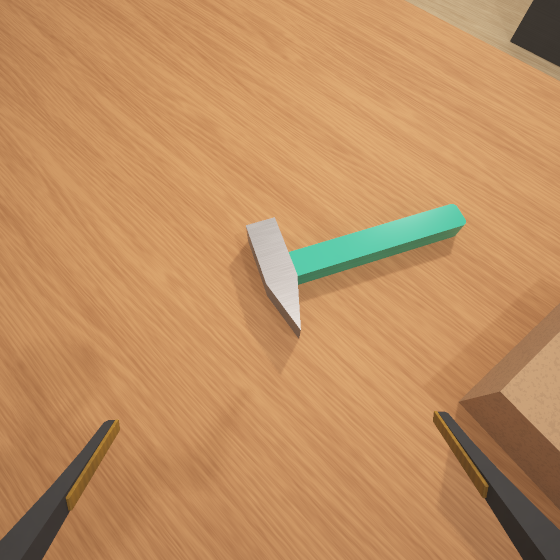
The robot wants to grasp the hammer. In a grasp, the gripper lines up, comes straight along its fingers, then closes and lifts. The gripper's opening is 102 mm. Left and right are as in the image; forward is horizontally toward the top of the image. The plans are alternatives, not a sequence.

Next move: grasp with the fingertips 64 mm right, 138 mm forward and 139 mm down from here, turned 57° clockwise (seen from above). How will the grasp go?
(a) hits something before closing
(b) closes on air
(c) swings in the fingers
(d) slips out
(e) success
c

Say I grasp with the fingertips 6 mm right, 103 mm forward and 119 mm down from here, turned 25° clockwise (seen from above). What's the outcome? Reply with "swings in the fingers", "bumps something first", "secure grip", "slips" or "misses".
misses

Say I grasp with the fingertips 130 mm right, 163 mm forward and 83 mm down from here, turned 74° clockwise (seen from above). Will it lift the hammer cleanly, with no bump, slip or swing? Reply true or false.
false

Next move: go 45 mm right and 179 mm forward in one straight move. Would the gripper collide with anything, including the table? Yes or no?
No

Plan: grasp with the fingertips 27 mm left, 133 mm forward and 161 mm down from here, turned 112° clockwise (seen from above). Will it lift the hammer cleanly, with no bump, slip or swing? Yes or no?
No

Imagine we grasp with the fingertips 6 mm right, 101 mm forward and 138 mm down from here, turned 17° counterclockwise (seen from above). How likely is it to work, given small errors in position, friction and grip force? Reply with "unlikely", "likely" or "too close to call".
likely

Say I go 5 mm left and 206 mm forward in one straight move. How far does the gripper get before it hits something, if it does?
All the way
